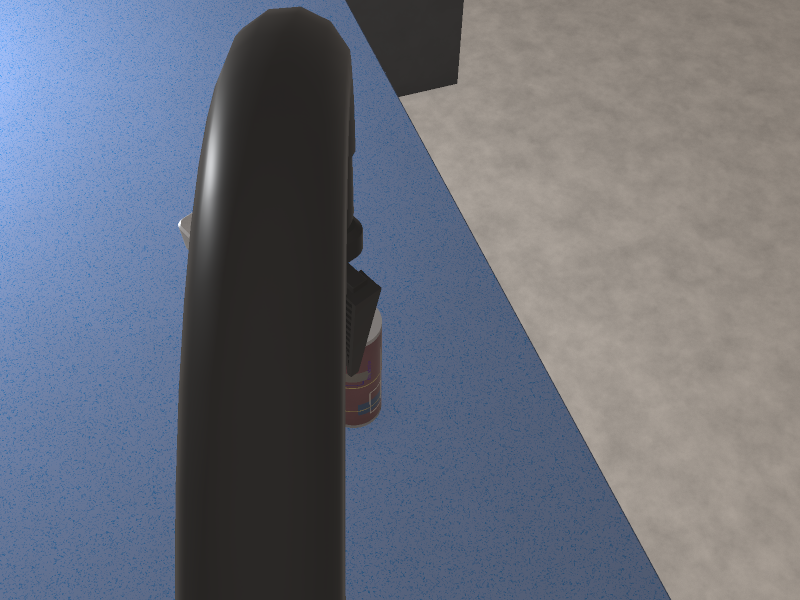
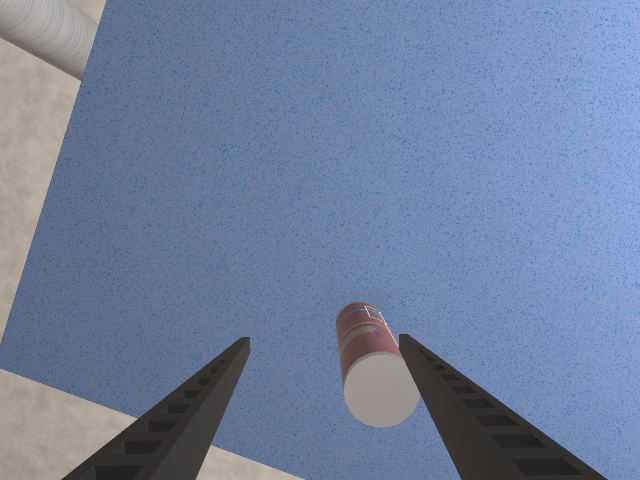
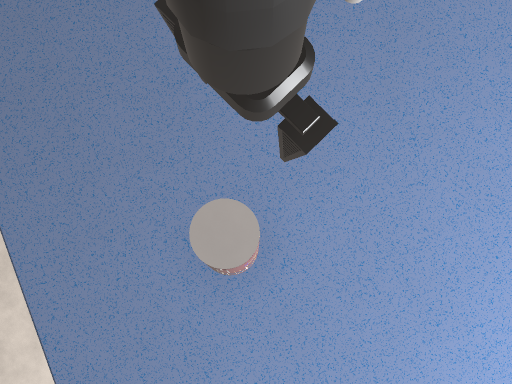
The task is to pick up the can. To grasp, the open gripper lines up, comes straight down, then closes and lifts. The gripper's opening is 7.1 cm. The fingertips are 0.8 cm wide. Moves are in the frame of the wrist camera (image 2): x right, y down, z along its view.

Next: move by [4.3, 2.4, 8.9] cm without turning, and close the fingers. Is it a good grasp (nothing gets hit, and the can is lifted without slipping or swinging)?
No

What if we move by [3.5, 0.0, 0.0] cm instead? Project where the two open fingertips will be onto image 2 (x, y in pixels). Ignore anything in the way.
[324, 344] and [473, 342]

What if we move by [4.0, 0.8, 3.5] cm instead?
[332, 338] and [453, 336]
